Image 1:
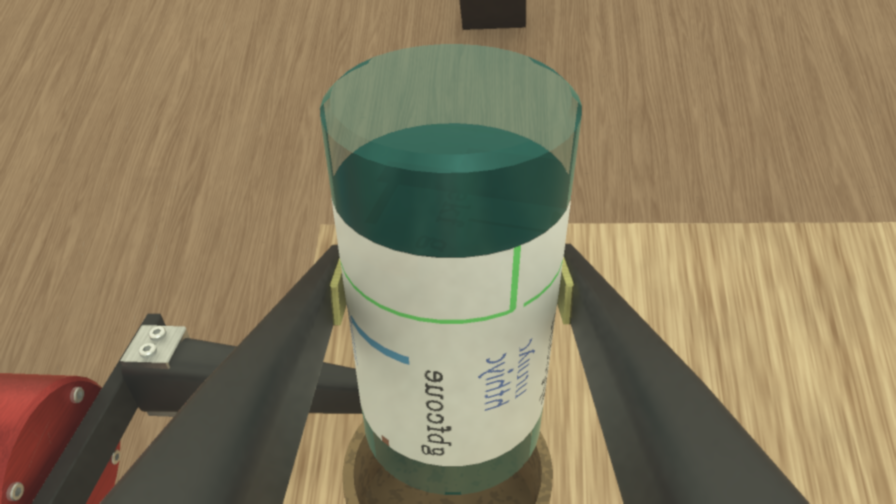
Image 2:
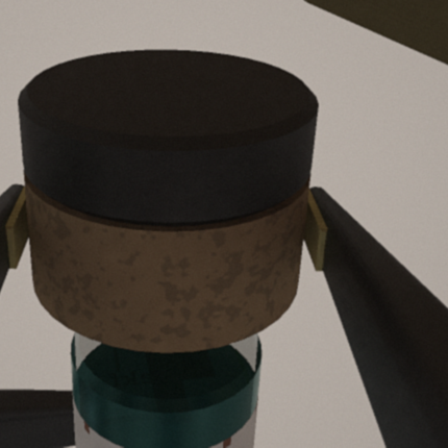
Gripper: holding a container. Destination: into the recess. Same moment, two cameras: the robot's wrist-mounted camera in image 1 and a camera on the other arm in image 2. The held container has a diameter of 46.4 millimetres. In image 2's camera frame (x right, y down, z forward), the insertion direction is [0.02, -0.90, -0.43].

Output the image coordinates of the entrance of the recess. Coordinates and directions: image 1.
(447, 464)
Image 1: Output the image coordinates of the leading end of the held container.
(452, 419)
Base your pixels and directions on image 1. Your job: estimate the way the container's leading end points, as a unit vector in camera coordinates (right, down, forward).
[0.01, 0.77, 0.64]
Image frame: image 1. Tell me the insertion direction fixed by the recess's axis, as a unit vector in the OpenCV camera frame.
[0.01, 0.77, 0.64]
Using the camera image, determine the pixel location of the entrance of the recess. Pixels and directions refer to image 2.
(166, 267)
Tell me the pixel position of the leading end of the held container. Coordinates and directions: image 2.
(166, 337)
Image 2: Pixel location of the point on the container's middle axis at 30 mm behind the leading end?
(164, 429)
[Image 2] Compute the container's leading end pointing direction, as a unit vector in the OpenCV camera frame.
[0.02, -0.90, -0.43]
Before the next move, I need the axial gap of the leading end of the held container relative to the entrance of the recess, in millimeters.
20.7 mm
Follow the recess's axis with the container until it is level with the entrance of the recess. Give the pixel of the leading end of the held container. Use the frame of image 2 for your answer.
(167, 264)
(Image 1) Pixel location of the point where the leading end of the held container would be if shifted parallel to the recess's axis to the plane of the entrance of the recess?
(452, 463)
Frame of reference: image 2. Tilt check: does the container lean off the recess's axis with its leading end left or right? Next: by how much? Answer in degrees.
0°
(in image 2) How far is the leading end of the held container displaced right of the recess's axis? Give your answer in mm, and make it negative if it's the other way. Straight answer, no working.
0.4
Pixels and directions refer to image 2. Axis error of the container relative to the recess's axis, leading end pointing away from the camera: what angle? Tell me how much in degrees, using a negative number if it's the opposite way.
0
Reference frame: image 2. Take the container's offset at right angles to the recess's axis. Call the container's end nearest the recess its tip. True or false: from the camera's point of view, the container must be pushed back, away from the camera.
False
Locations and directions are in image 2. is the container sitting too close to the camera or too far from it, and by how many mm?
too far from the camera, 1.5 mm
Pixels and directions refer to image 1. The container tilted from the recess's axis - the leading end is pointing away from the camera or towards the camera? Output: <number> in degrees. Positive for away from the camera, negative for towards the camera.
0
